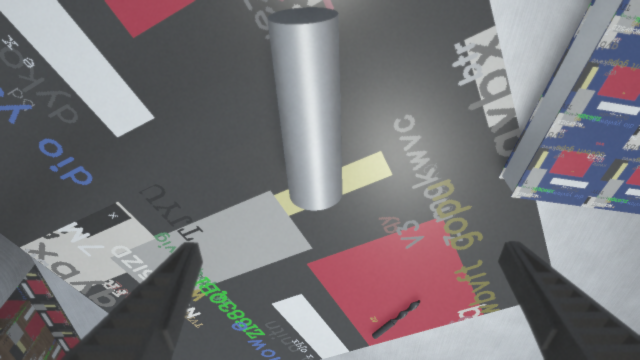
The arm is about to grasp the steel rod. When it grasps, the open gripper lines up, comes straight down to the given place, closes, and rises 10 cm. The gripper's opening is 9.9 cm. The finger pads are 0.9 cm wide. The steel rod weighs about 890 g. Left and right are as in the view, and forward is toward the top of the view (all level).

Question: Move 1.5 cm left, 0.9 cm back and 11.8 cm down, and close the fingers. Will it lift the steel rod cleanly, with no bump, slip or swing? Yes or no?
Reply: Yes

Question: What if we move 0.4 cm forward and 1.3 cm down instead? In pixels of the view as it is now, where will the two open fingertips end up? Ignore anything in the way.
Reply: (208, 215) and (490, 215)

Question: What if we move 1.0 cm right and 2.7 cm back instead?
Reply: (241, 303) and (508, 302)

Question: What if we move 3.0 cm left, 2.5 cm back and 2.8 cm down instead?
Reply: (157, 245) and (390, 245)

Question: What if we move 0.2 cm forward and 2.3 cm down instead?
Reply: (215, 204) and (479, 204)
